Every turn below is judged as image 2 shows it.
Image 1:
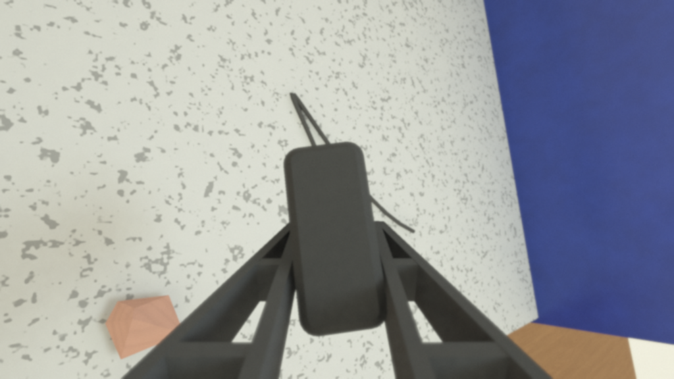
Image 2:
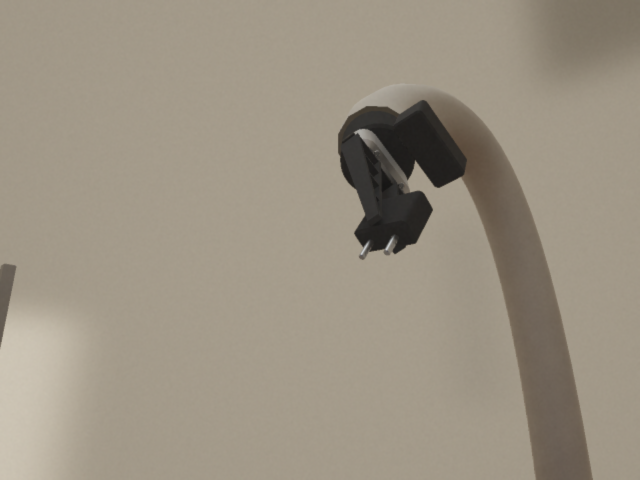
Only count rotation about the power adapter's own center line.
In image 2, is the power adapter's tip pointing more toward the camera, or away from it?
Toward
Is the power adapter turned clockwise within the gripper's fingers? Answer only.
Yes
